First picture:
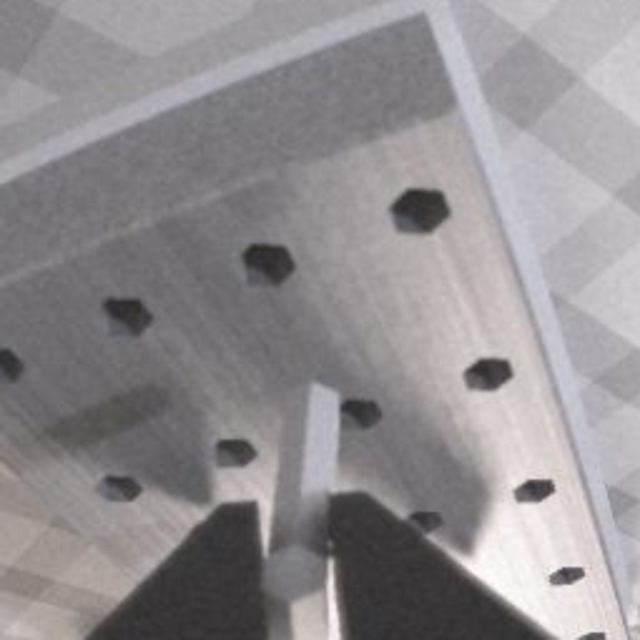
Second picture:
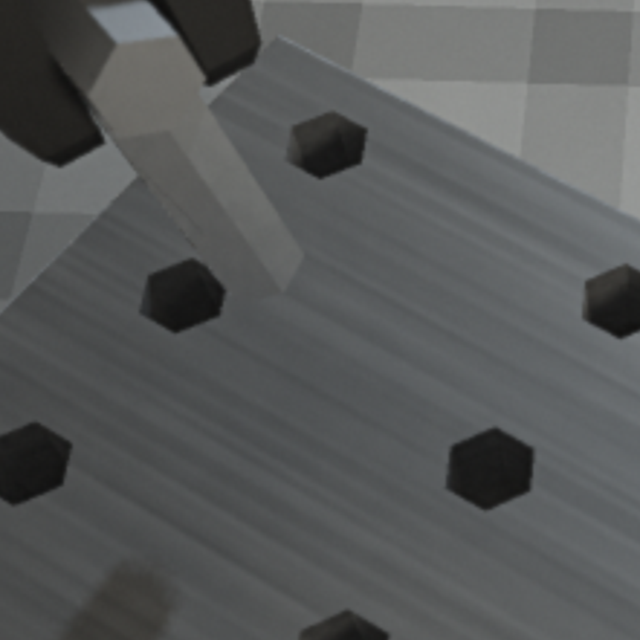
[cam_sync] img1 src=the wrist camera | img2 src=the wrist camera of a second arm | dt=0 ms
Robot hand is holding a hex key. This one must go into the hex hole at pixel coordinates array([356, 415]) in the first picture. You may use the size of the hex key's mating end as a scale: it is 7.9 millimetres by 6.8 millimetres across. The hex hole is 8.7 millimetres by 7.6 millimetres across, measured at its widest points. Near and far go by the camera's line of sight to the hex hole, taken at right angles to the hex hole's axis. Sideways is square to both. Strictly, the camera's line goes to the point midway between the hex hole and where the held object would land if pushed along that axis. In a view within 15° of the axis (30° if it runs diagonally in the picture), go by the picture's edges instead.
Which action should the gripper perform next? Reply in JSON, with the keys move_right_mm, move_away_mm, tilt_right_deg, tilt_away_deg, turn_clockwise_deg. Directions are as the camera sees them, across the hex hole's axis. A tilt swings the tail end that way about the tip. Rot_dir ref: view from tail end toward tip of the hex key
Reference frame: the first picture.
{"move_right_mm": 5.9, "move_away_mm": 20.8, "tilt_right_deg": 8, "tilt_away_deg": 5, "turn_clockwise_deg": -19}
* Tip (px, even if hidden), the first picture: (313, 400)
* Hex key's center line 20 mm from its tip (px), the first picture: (302, 521)
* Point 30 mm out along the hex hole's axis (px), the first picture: (378, 583)
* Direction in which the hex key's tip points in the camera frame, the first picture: [0.08, -0.75, 0.66]
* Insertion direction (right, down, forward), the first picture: [-0.06, -0.80, 0.60]
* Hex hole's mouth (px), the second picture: (490, 468)
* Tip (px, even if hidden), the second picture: (261, 268)
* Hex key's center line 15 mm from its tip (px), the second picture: (179, 151)
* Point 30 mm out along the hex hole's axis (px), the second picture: (436, 258)
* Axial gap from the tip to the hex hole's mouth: 13.2 mm
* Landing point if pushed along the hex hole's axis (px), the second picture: (299, 357)
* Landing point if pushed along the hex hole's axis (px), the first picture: (305, 328)
